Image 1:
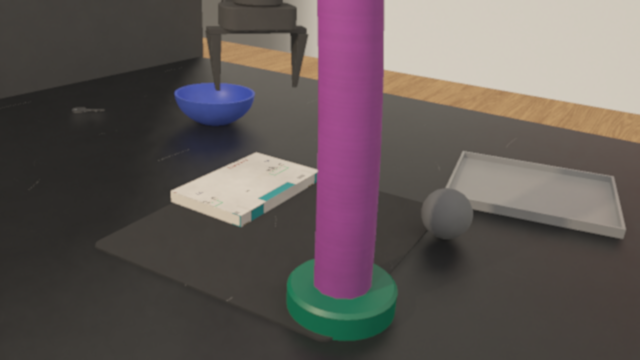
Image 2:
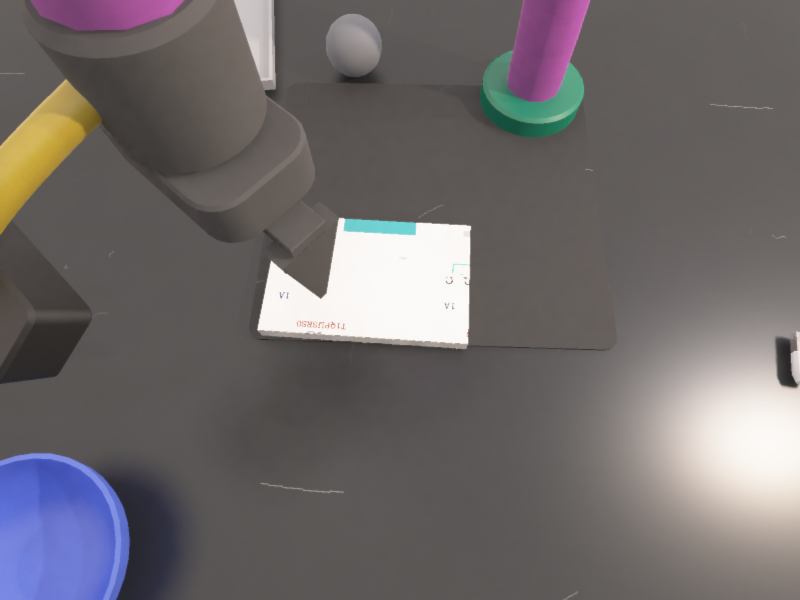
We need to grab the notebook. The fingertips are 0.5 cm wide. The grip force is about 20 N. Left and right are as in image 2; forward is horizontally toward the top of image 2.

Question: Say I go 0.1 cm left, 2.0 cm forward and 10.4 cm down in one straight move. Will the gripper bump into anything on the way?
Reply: Yes.
